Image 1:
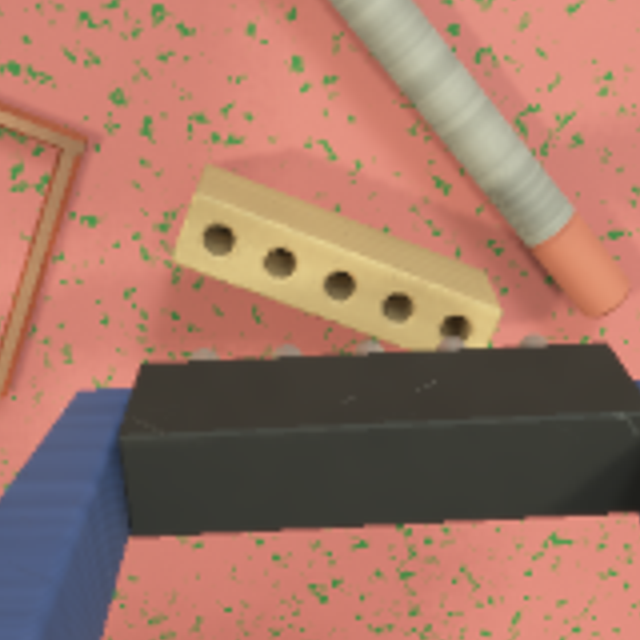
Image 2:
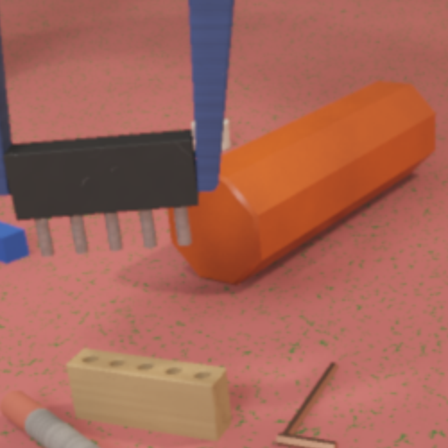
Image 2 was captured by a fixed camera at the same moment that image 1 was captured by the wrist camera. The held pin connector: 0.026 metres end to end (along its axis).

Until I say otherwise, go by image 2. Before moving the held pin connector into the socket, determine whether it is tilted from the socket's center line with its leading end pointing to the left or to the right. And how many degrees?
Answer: right, 1 deg
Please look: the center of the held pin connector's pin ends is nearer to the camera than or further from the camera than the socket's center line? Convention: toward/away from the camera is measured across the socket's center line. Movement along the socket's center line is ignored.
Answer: nearer
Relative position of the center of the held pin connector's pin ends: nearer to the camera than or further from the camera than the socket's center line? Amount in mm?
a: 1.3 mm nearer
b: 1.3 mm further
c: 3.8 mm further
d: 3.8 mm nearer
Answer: d
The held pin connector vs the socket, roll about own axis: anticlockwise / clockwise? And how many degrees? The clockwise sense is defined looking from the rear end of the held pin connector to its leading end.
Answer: anticlockwise, 24 deg
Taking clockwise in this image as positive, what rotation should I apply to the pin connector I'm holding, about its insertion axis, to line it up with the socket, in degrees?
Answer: +24°
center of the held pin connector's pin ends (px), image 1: (369, 356)
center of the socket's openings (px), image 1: (340, 287)
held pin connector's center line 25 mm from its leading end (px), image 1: (388, 473)
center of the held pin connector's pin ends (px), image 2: (116, 248)
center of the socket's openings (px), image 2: (145, 365)
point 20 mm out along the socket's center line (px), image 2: (134, 294)
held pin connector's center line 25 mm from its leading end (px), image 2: (99, 144)
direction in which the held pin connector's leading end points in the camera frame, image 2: [0.07, 0.87, 0.48]
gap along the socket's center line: 33.7 mm
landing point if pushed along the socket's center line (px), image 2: (135, 374)
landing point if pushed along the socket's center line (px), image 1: (355, 254)
